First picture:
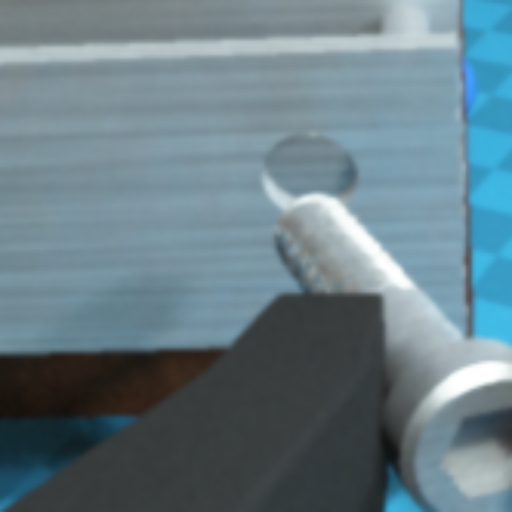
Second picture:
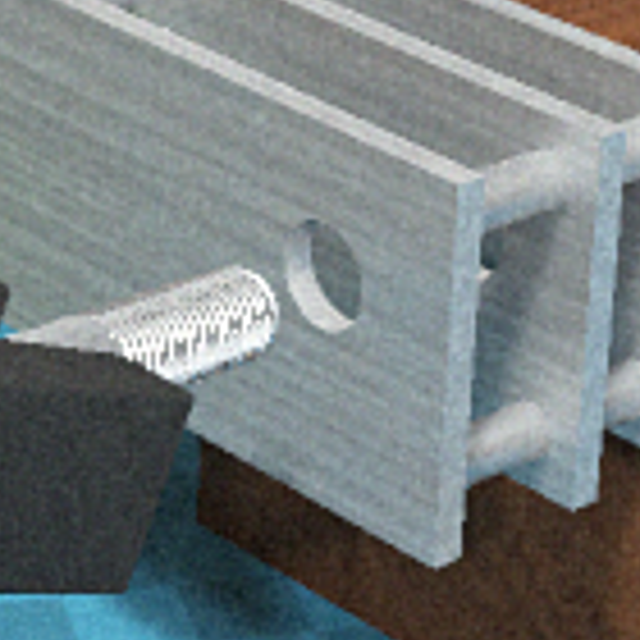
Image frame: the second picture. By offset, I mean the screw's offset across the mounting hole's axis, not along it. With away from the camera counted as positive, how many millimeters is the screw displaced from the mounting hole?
-0.9 mm
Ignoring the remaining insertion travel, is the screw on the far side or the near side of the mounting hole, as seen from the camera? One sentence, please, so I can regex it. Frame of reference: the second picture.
It is on the near side.
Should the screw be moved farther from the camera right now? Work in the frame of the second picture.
Yes
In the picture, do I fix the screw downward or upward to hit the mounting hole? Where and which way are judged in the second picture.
Fix it upward in the picture.
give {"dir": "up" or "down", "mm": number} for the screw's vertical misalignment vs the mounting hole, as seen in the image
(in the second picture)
{"dir": "down", "mm": 0.7}
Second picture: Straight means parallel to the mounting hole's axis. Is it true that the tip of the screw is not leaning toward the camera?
Yes
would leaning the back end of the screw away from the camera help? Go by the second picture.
yes
